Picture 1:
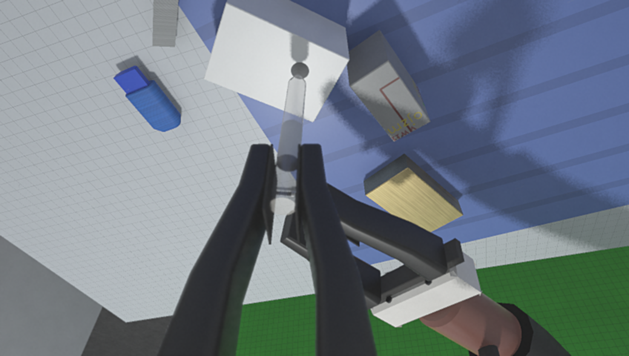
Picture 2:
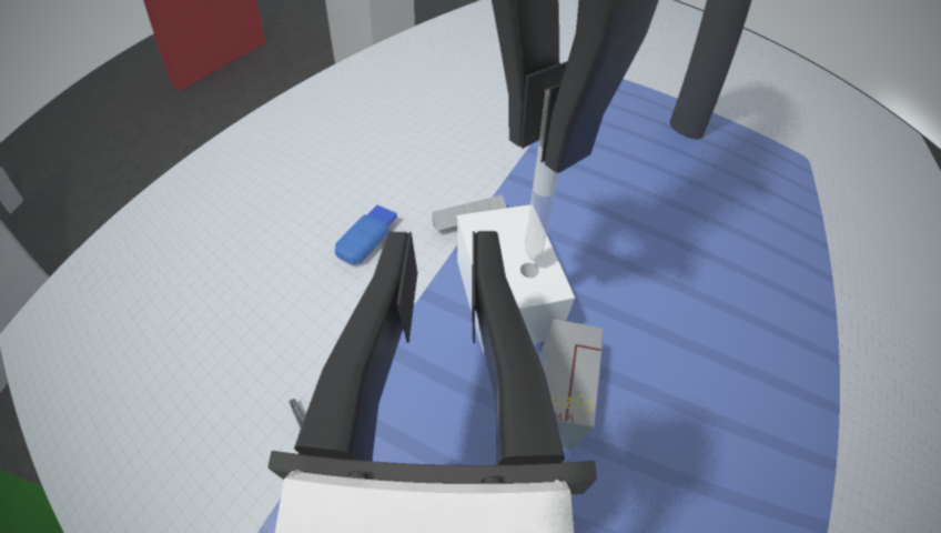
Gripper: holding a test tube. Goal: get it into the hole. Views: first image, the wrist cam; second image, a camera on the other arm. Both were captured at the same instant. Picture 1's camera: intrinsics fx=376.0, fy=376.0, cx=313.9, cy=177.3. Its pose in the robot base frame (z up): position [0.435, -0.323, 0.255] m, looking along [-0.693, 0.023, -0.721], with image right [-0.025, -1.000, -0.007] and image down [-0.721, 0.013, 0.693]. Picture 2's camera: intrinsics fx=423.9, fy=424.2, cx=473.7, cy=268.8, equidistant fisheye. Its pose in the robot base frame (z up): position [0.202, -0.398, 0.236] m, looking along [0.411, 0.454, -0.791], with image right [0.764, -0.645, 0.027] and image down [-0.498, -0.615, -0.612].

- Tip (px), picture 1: (298, 76)
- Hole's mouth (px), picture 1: (300, 70)
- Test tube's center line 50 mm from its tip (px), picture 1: (292, 127)
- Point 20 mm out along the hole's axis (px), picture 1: (298, 88)
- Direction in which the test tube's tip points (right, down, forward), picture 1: [0.03, -0.70, 0.72]
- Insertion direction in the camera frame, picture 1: [0.01, -0.69, 0.72]
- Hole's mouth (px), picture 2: (529, 270)
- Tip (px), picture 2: (532, 258)
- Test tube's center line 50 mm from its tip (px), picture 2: (543, 190)
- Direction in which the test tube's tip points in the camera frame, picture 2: [-0.01, 0.62, 0.78]
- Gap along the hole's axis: 9 mm
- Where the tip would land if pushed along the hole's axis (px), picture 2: (530, 268)
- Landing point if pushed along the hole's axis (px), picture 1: (298, 69)

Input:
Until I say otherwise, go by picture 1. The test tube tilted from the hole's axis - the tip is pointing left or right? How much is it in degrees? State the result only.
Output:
Right, 1°

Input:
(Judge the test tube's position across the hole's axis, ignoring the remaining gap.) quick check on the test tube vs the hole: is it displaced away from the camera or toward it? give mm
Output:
toward the camera, 1 mm

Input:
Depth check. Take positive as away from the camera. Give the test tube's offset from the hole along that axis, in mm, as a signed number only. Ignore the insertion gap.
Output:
-1

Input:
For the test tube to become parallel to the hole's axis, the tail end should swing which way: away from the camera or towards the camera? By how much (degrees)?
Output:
0°
